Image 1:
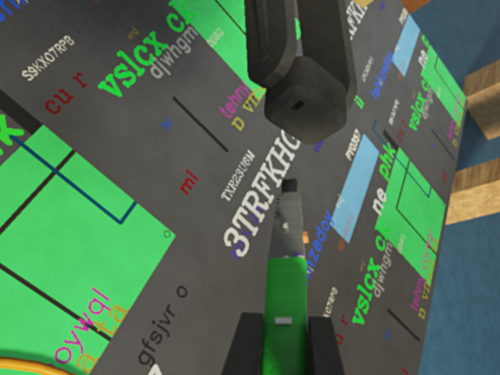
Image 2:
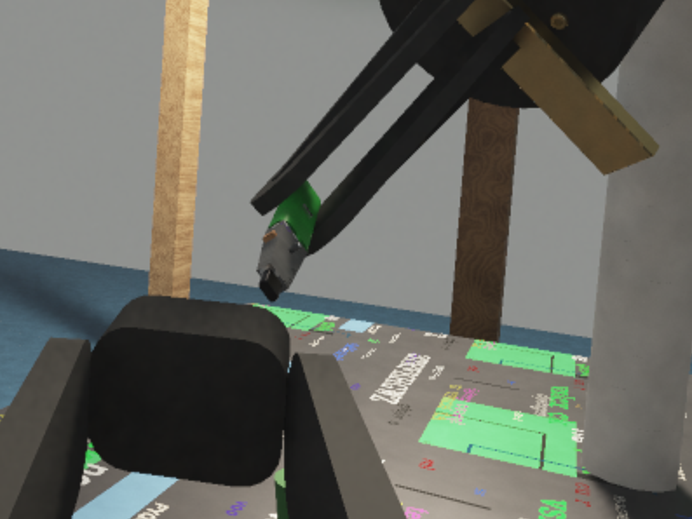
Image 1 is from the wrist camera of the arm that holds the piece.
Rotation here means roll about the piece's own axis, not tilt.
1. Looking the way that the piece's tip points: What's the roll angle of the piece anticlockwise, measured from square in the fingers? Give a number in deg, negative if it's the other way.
+9
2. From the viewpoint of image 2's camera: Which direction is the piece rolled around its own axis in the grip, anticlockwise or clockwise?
Clockwise
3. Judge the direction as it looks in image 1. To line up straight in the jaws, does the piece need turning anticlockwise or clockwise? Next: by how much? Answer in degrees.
Clockwise, 9°
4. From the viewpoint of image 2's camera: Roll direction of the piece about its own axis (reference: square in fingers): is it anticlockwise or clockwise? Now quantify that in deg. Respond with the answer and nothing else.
Clockwise, 9°
